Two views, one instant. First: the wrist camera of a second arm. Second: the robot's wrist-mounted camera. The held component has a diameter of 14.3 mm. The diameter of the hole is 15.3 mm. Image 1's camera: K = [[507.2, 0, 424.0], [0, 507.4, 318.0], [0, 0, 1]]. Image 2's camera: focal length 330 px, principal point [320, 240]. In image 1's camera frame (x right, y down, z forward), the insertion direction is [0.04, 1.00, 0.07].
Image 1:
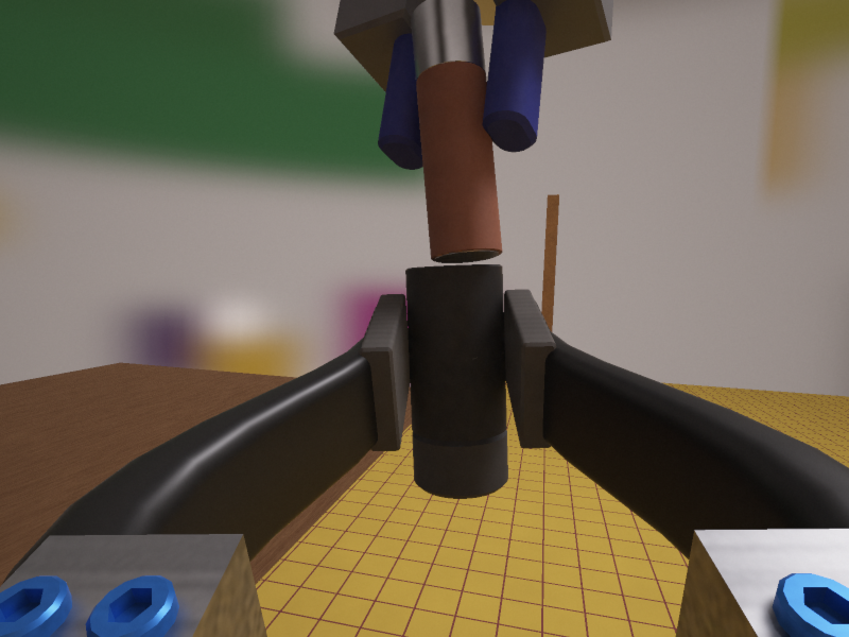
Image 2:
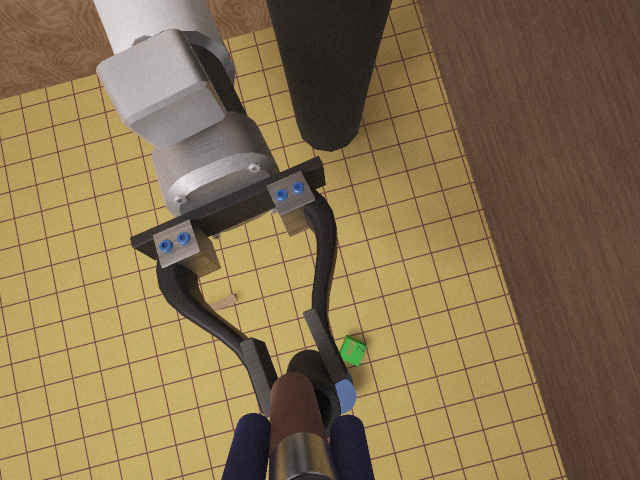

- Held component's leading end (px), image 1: [466, 257]
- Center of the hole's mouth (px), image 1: [453, 266]
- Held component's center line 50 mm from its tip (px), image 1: [445, 16]
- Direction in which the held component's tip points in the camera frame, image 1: [0.08, 1.00, -0.05]
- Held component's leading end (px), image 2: [292, 393]
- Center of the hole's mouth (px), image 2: [309, 411]
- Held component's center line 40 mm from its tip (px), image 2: [302, 475]
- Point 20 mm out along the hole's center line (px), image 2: [310, 441]
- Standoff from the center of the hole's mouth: 1.5 mm
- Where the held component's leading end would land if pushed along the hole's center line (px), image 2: [292, 391]
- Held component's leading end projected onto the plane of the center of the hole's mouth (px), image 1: [466, 265]
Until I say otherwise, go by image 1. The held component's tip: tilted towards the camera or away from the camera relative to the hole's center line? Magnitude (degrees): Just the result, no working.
Towards, 7°
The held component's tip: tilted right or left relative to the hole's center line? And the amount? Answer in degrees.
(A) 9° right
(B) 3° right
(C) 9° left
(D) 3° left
B
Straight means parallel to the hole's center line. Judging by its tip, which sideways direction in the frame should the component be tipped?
Left
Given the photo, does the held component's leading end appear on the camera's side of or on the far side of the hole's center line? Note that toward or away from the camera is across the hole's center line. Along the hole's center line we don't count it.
Camera's side
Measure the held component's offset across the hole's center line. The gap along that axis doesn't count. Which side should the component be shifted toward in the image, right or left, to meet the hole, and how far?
Left, 2.8 mm
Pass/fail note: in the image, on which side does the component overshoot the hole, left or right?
Right
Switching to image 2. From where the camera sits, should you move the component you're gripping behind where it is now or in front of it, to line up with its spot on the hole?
Behind
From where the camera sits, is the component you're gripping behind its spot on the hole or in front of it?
In front
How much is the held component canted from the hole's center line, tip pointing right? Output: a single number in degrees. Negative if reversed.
-6
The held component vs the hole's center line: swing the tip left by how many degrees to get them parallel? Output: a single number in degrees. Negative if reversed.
-6
